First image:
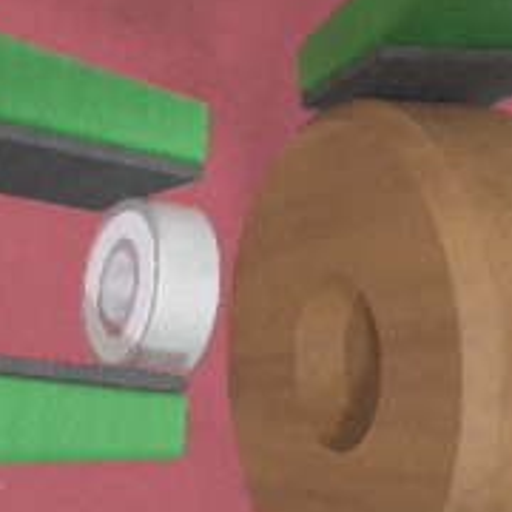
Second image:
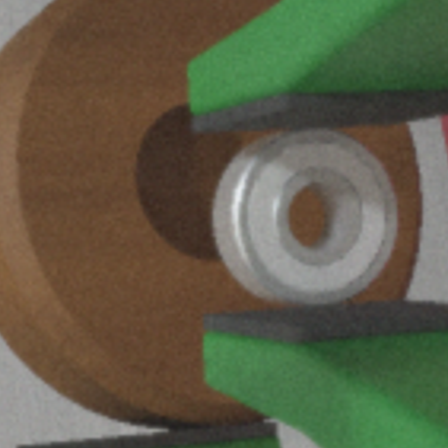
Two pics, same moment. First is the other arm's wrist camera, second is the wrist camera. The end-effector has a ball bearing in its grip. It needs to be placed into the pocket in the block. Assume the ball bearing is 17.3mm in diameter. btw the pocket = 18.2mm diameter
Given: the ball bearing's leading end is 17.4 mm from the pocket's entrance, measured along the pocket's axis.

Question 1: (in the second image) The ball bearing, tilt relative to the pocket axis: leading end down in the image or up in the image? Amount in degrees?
6° up
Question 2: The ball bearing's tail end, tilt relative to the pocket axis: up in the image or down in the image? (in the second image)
down
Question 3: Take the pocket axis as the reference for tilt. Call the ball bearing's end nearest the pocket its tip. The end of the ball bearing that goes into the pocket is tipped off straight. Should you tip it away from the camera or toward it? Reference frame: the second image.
toward
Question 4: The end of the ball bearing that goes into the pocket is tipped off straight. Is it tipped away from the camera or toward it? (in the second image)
away
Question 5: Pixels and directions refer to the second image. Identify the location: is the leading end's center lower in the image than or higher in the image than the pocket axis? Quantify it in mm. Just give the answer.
6.9 mm lower
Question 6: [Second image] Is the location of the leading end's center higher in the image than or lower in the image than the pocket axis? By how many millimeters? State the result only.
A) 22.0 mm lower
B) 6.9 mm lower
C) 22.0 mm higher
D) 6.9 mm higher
B
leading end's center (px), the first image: (173, 295)
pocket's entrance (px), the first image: (335, 363)
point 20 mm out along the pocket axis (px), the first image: (151, 371)
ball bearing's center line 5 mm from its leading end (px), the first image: (126, 288)
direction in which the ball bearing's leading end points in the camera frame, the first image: [0.85, 0.10, 0.53]
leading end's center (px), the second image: (294, 218)
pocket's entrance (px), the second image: (209, 180)
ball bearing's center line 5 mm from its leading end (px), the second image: (314, 217)
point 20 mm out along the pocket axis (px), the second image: (299, 141)
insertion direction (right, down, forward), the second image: [-0.41, 0.17, 0.90]
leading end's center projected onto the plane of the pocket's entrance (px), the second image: (216, 244)
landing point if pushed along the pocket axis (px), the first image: (332, 292)
